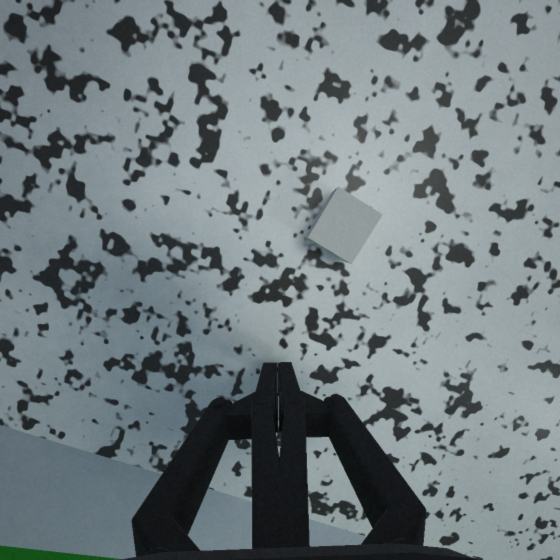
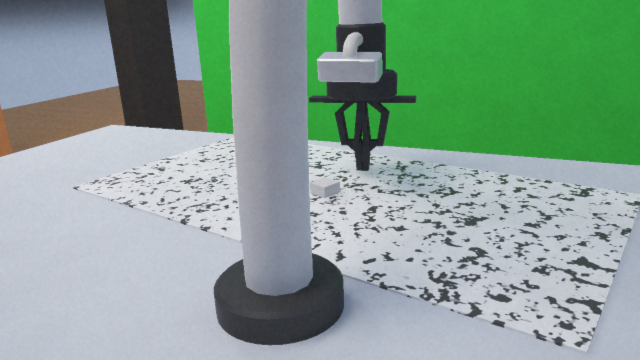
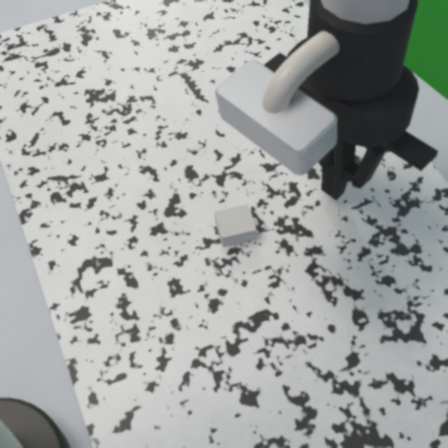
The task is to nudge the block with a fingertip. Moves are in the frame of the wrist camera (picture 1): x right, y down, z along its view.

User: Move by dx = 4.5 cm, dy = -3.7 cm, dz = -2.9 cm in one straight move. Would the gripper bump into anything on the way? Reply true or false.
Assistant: false
